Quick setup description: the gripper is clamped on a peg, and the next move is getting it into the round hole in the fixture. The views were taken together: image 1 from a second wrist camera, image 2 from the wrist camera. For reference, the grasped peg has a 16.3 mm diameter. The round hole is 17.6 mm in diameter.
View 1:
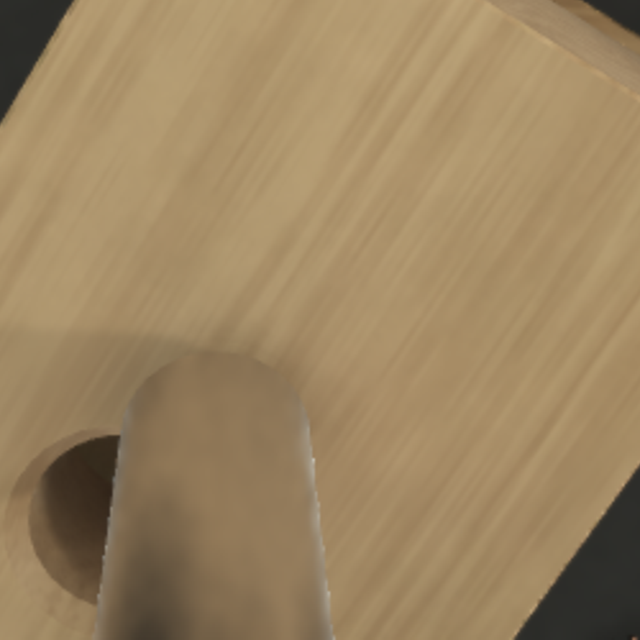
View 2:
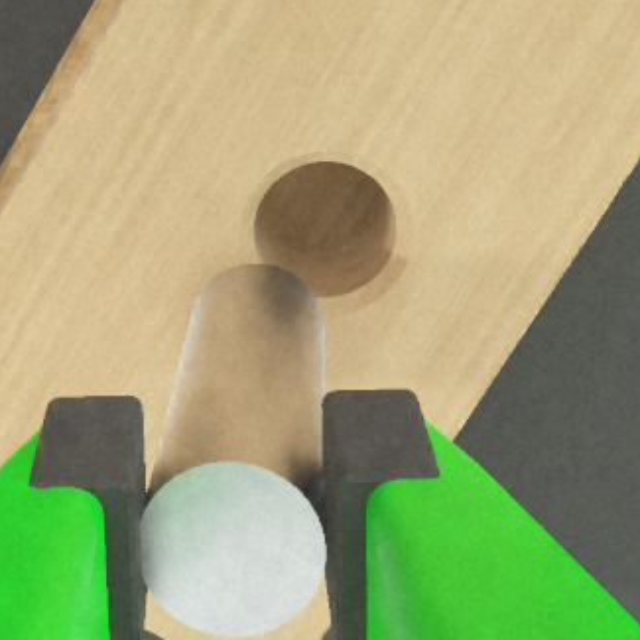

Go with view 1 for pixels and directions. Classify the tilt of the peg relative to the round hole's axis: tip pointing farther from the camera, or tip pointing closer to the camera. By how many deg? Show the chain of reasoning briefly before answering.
If it were straight, the peg would be seen about 28° from end-on
It's seen about 29° from end-on
Its rear end leans 29 - 28 = 1° farther from the camera, so its tip points closer to the camera
Answer: closer, 1°

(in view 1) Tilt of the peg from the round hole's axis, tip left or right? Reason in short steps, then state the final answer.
Tip at (215, 438)
20 mm back along its center line: (214, 577)
If it were straight, that would be at (194, 569)
The difference has a component of 20.8 px right
At about 13.69 px/mm, that's 20.8 / 13.69 = 1.5 mm
Its rear end leans asin(1.5 / 20) = 4° that way, so its tip points left
Answer: left

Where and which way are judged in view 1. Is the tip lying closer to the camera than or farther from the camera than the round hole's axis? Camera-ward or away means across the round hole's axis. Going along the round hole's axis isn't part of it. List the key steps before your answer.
View 1: tip at (215, 438), round hole at (122, 534)
View 2: tip at (257, 327), round hole at (326, 235)
Let g be the gap along the axis, d the offset away from view 1's camera, and s the offset to the right in view 1
s ≈ 6.3 mm
In view 1 it looks -9.4 mm out along the axis: 0.53 g + 0.85 d - 0.04 s = -9.4
In view 2 it looks 9.1 mm out along the axis: 0.33 g - 0.87 d - 0.37 s = 9.1
Solving: g = 2.4 mm, d = -12.2 mm
Answer: closer
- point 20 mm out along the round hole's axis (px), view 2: (340, 296)
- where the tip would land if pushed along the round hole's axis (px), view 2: (256, 319)
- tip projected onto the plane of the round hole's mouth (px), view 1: (217, 424)
